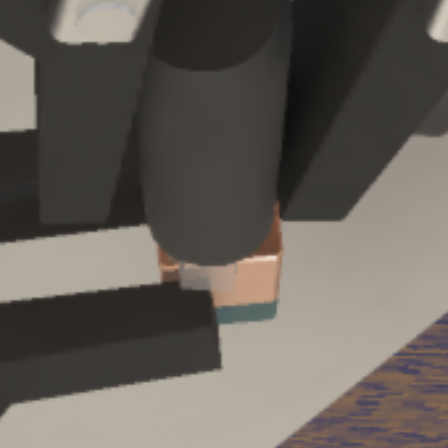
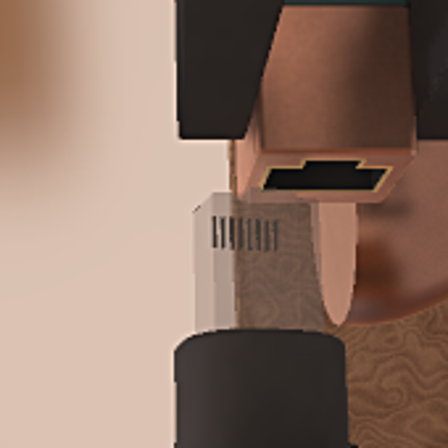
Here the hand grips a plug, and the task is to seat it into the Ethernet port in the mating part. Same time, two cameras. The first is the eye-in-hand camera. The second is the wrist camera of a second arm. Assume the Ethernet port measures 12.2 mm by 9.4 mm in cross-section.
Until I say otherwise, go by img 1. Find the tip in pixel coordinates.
(213, 248)
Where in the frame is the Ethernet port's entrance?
(215, 204)
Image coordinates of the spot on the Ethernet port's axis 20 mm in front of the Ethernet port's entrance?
(214, 132)
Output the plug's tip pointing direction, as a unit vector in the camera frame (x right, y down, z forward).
[0.15, 0.26, 0.95]
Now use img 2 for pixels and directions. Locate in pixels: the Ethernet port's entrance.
(323, 179)
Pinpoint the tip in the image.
(255, 204)
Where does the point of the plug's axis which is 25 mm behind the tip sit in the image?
(261, 439)
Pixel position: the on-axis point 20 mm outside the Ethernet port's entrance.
(330, 363)
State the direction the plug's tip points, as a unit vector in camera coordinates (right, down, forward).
[0.00, -0.98, 0.22]
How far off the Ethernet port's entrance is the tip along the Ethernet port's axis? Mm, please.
3 mm
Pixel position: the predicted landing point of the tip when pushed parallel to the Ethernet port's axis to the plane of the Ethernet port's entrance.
(254, 176)
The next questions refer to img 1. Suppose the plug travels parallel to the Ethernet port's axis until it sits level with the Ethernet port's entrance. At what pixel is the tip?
(213, 258)
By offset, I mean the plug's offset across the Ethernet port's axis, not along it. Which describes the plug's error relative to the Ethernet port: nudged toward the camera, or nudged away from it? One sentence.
It's nudged toward the camera.
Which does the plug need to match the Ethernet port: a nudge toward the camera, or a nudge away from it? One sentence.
It needs a nudge away from the camera.
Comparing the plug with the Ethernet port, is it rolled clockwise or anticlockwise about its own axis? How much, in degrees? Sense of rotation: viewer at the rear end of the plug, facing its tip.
clockwise, 12 degrees
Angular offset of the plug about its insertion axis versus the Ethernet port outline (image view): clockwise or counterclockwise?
clockwise
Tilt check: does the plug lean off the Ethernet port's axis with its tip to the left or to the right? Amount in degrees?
0 degrees
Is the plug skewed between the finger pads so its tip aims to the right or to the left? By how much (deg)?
right, 11 degrees
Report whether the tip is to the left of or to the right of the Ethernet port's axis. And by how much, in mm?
0 mm
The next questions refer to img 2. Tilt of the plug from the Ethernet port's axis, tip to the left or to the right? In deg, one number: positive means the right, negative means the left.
0
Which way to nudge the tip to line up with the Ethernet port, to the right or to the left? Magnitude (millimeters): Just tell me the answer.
right, 7 mm
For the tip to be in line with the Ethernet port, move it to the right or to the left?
right
